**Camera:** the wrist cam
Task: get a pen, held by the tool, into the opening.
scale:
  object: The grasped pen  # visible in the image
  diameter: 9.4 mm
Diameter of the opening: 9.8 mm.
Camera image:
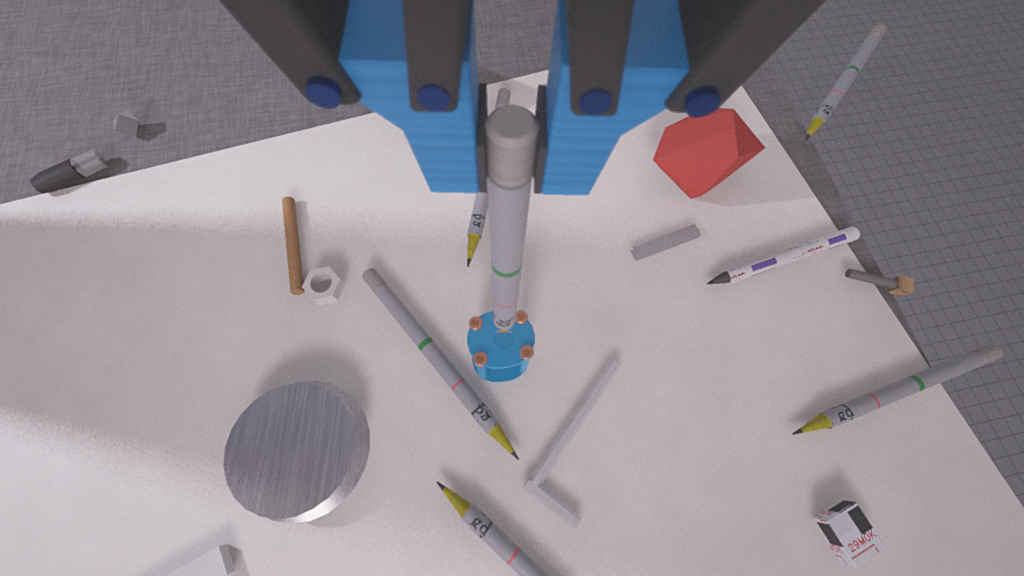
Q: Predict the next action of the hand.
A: It's lined up and straight, so slide it straight in.
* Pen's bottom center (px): (503, 332)
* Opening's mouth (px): (503, 337)
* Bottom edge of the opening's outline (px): (503, 347)
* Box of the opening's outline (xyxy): [493, 327, 513, 347]
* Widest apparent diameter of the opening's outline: 20 px
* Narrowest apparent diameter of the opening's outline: 19 px
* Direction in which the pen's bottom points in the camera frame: [-0.03, 0.35, 0.94]
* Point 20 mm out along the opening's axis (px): (504, 326)
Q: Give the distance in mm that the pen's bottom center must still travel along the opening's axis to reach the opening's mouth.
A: Can't tell exactly from nearly end-on: about 0 to 21 mm. A side view would help.
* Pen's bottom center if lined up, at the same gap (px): (503, 332)
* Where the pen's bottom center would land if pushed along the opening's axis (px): (503, 337)
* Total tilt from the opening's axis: 0°
